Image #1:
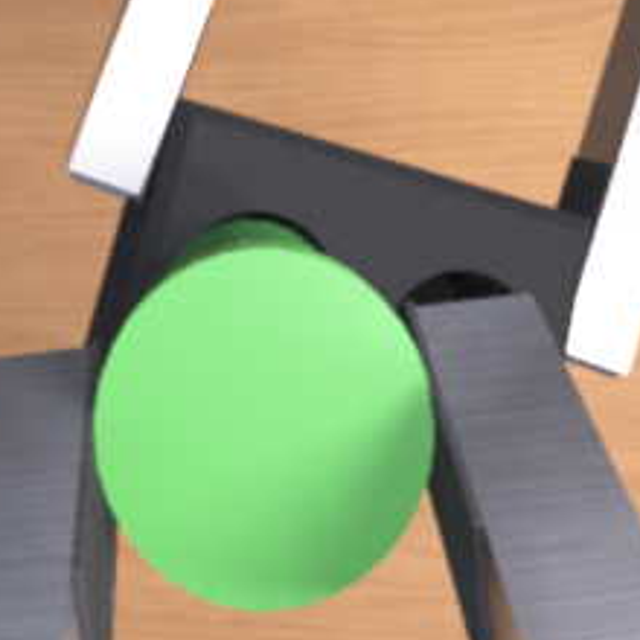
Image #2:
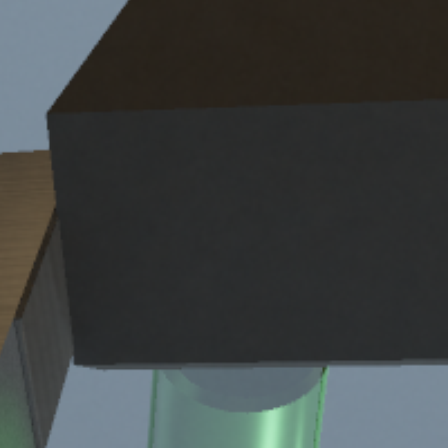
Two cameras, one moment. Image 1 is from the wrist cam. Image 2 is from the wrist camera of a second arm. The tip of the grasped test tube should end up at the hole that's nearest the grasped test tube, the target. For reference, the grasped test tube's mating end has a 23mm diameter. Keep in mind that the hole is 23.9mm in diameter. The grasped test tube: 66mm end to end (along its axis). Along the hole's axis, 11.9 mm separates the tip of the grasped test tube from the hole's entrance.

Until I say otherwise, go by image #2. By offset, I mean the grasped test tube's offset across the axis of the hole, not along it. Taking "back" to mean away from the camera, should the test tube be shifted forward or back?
forward
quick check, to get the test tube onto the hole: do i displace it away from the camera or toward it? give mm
toward the camera, 1.9 mm
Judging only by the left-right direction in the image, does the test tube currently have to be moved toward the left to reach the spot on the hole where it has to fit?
No
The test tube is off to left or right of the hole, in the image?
Left
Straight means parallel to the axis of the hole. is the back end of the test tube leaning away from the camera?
yes
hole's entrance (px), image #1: x=255, y=301
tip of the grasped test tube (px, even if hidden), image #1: x=248, y=312
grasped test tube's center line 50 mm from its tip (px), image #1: x=258, y=387
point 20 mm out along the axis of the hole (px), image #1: x=291, y=315
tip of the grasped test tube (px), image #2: x=243, y=335
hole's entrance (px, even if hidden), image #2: x=260, y=255
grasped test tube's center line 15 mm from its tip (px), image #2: x=234, y=429
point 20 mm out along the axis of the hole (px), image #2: x=273, y=398
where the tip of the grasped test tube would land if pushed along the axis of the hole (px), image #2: x=236, y=250
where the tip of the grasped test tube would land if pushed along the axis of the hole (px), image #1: x=229, y=304
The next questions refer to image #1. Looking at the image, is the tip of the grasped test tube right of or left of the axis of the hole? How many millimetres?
left, 3.6 mm
